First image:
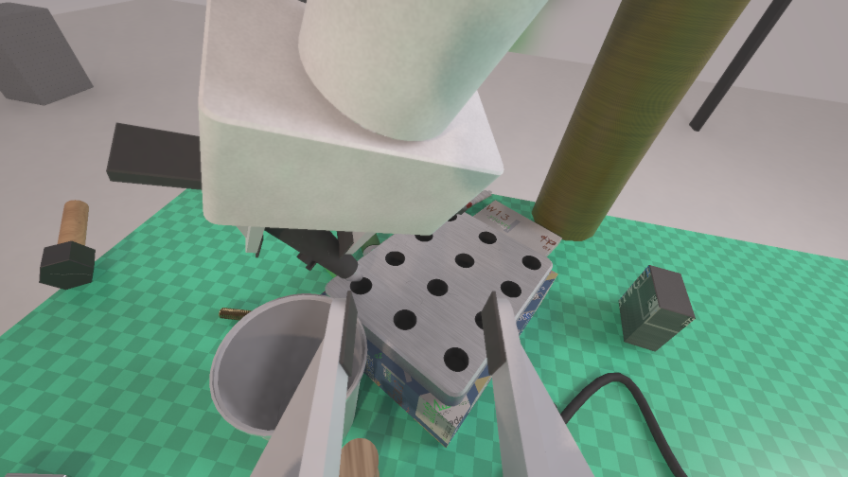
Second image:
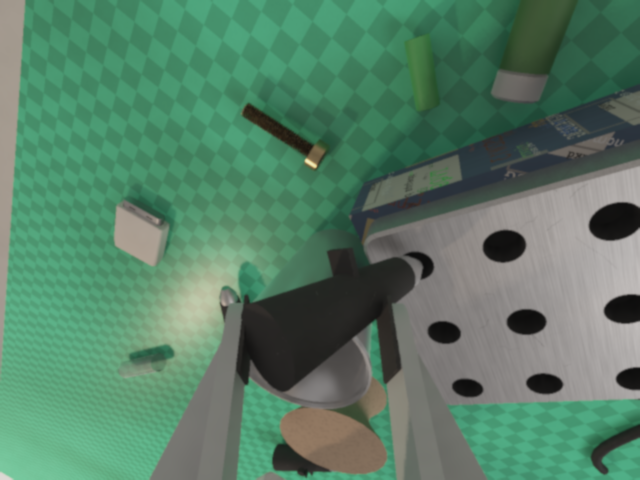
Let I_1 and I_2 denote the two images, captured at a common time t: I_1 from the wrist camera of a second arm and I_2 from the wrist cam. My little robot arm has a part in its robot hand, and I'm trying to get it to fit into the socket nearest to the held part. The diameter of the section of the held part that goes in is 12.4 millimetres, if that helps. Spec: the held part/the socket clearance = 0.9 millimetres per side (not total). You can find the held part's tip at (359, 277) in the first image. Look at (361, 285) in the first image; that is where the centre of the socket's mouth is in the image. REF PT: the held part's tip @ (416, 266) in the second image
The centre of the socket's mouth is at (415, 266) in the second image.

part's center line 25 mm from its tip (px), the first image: (334, 256)
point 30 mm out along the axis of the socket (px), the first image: (358, 253)
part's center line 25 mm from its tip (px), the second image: (375, 288)
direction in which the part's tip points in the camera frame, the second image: [0.73, -0.25, 0.63]
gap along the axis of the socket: 4.3 mm
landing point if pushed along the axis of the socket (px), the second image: (416, 259)
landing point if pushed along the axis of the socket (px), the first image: (359, 281)
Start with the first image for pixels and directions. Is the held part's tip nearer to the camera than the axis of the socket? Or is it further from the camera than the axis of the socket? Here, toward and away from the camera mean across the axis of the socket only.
further
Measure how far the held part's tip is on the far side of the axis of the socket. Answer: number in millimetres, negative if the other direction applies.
3.0
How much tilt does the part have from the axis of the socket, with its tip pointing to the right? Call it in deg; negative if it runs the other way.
32
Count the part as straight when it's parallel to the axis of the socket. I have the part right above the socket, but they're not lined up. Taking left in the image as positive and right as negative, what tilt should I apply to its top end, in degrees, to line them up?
-32°
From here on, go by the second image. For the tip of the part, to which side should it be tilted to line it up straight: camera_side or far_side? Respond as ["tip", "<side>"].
["tip", "camera_side"]
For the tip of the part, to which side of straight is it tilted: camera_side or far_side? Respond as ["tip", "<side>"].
["tip", "far_side"]
